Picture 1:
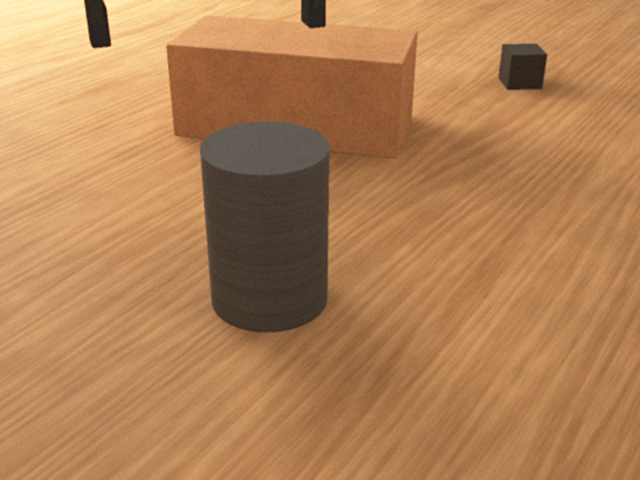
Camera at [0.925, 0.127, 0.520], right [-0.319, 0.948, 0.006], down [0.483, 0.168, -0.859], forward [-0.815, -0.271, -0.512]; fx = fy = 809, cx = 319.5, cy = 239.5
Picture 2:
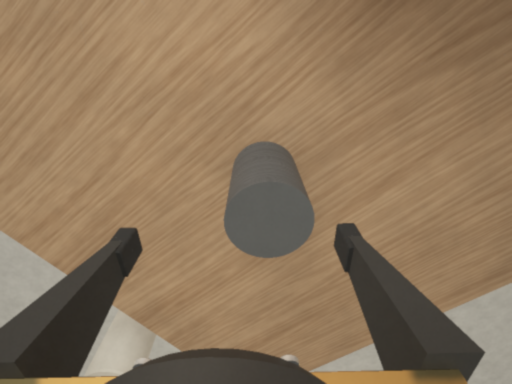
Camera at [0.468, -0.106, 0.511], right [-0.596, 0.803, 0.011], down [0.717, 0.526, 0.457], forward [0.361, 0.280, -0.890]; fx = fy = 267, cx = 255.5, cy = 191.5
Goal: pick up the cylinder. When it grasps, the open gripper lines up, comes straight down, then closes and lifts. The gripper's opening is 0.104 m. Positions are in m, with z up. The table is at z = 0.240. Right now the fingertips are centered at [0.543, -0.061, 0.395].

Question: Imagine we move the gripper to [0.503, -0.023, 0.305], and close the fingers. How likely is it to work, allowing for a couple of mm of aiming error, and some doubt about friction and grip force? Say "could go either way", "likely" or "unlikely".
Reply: unlikely
